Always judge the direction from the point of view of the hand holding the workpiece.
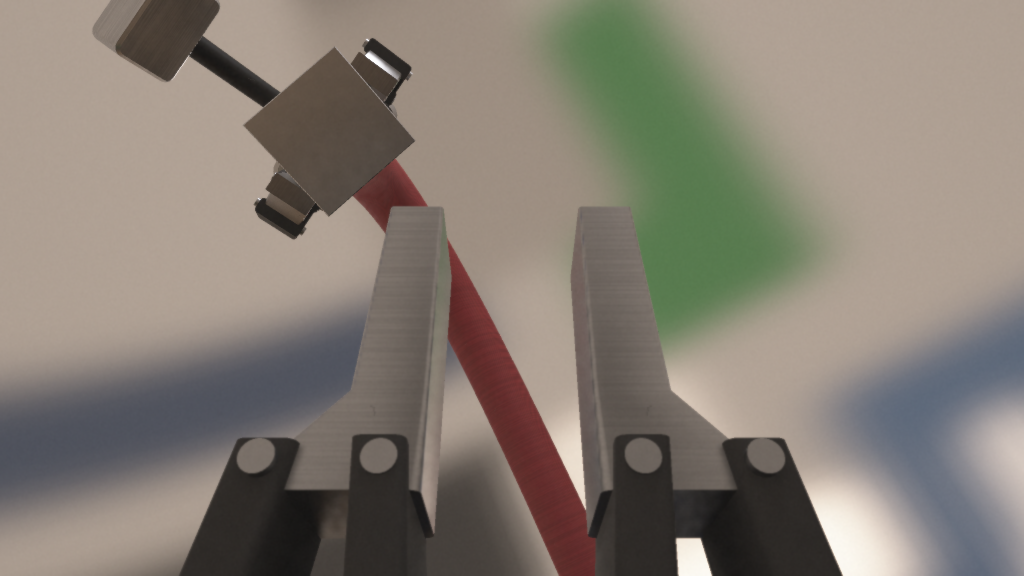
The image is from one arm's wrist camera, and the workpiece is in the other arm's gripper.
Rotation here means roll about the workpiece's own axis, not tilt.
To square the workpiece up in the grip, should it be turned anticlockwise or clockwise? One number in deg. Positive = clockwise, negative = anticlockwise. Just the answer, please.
14.0
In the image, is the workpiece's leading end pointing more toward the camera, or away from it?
toward
